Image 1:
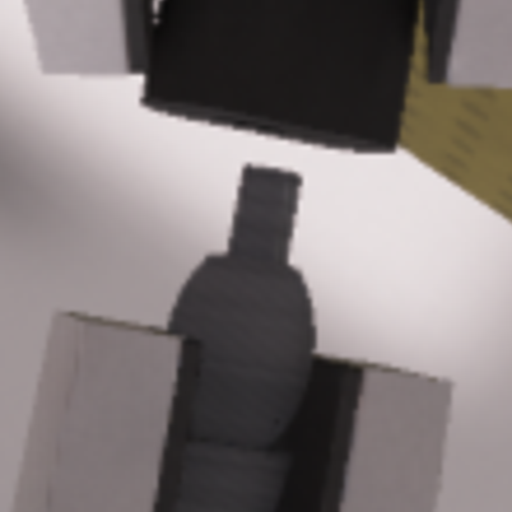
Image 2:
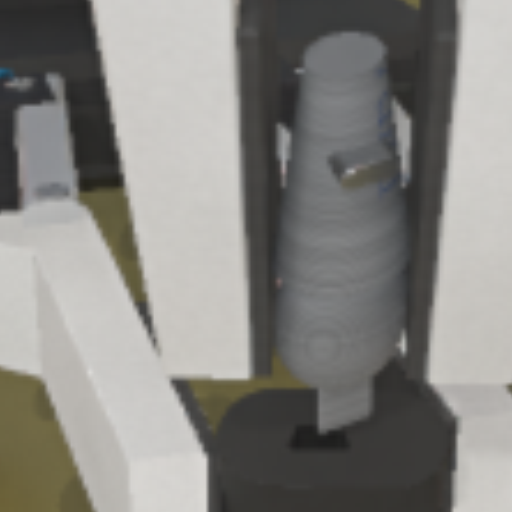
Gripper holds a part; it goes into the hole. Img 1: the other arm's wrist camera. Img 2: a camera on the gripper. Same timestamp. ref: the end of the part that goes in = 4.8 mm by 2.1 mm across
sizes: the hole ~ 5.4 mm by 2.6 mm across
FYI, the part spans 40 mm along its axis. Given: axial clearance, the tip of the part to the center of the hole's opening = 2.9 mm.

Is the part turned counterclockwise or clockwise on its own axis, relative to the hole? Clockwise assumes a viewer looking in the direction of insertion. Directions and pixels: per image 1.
Counterclockwise
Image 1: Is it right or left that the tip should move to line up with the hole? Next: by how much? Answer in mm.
Left, 1.9 mm
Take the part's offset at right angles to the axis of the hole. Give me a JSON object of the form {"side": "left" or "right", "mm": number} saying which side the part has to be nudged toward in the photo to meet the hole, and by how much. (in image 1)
{"side": "left", "mm": 1.9}
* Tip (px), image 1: (270, 168)
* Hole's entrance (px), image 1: (253, 125)
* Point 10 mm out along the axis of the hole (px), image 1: (230, 256)
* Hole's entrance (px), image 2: (318, 437)
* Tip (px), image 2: (341, 415)
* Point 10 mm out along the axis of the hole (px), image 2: (318, 369)
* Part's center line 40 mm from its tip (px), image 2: (344, 55)
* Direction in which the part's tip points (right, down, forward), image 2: [-0.01, 0.57, 0.82]
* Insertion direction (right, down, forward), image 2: [-0.02, 0.56, 0.83]
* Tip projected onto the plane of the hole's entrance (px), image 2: (340, 435)
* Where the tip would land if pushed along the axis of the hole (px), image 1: (277, 130)
